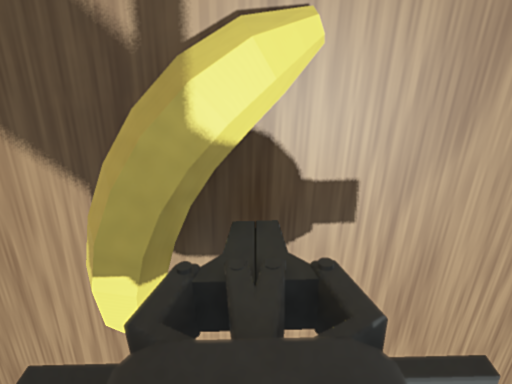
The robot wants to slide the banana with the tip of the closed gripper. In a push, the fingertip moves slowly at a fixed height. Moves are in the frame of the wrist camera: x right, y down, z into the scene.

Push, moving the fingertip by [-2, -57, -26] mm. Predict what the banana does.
It slides, and turns counterclockwise by about 20° (seen from above).

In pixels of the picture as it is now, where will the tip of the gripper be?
[247, 67]
